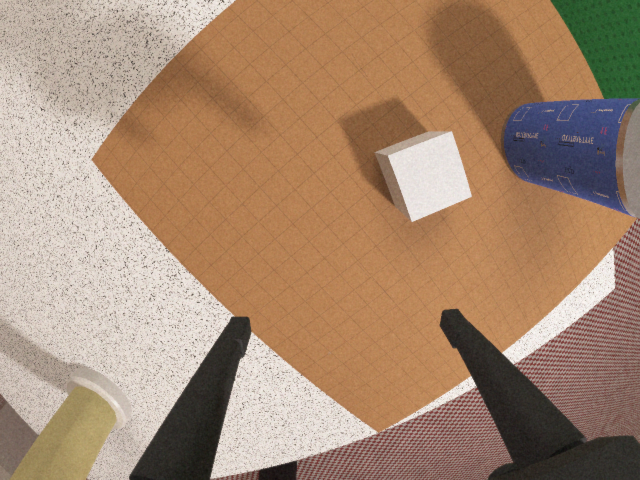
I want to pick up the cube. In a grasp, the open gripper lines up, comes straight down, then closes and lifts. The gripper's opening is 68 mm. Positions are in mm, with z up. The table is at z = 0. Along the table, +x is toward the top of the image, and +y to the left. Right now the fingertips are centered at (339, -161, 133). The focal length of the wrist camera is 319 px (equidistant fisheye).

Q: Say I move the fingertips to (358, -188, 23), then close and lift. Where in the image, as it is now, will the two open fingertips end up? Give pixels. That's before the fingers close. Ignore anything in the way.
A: (321, 204) and (422, 204)

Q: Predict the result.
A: A finger hits the cube on the way in.
